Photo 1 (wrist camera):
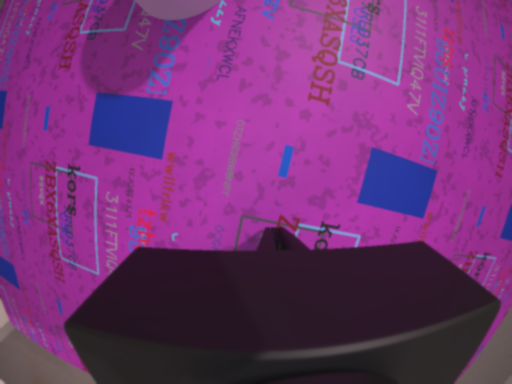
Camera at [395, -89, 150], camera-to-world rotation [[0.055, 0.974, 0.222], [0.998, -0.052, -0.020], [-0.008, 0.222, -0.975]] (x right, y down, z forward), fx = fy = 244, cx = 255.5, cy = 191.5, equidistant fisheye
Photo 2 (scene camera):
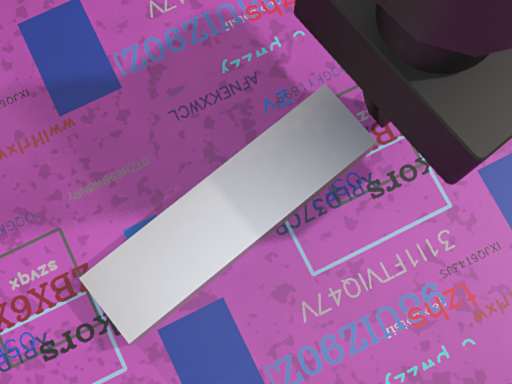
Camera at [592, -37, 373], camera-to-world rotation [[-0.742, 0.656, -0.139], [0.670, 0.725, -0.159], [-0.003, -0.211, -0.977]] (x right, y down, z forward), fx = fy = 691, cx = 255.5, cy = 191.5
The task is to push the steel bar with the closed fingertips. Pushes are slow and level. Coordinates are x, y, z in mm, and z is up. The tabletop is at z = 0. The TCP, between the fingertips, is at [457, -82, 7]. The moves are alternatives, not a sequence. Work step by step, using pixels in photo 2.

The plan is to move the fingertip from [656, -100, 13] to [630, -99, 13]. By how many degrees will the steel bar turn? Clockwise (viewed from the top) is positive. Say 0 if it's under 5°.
Center of mass: [231, 212]
Path: [81, 332] to [123, 299]
Looking along the push, its line passes 1 mm right of the center of mass.
That leaves almost no lever to turn it.
Answer: 0

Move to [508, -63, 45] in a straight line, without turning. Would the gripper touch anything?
Path of the gripper's tip: [384, 113] to [350, 181]
Height above the table: 7 mm to 45 mm
After 13 mm, a finger hits the steel bar at [358, 117].
Answer: Yes.

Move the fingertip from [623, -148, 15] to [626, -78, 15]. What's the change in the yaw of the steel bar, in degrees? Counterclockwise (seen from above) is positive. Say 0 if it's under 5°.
Center of mass: [231, 212]
Path: [73, 220] to [155, 326]
Looking along the push, its line passes 68 mm right of the center of mass.
Pushing on the right turns it counterclockwise.
Answer: 27

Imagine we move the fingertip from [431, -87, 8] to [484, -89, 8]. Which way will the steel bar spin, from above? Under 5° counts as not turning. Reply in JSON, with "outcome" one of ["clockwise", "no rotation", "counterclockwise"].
Center of mass: [231, 212]
Path: [411, 76] to [341, 133]
Looking along the push, its line passes 4 mm left of the center of mass.
That leaves almost no lever to turn it.
Answer: {"outcome": "no rotation"}

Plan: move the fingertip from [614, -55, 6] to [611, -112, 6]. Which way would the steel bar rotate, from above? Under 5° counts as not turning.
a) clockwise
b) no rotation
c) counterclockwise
Center of mass: [231, 212]
Path: [203, 342] to [138, 259]
Looking along the push, its line passes 54 mm left of the center of mass.
Pushing on the left turns it clockwise.
Answer: a

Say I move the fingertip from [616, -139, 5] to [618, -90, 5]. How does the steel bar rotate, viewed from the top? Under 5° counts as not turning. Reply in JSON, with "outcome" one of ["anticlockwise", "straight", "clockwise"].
Center of mass: [231, 212]
Path: [98, 227] to [154, 298]
Looking along the push, its line passes 60 mm right of the center of mass.
Pushing on the right turns it counterclockwise.
Answer: {"outcome": "anticlockwise"}

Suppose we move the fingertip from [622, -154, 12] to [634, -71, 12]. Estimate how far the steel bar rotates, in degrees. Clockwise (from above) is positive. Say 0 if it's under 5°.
Center of mass: [231, 212]
Path: [67, 212] to [151, 346]
Looking along the push, its line passes 72 mm right of the center of mass.
Pushing on the right turns it counterclockwise.
Answer: -29

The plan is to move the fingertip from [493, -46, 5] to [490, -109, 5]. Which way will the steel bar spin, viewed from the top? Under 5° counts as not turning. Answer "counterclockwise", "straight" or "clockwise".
Center of mass: [231, 212]
Path: [381, 202] to [306, 117]
Looking along the push, its line passes 67 mm right of the center of mass.
Pushing on the right turns it counterclockwise.
Answer: counterclockwise
